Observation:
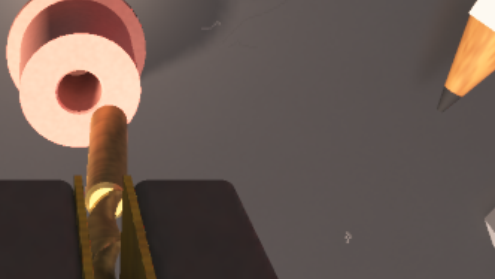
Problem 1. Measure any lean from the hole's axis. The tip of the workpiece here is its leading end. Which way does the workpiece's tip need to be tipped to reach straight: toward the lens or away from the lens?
Toward the lens, by 3°.
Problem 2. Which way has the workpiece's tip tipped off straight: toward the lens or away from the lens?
Away from the lens, by 3°.
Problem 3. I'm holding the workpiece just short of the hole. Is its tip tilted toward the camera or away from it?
Away from the camera.
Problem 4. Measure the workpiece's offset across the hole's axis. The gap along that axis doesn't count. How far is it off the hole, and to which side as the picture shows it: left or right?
3.4 mm to the right
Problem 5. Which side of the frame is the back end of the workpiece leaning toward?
Left
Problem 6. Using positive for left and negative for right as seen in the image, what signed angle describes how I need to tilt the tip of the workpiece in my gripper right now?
4°
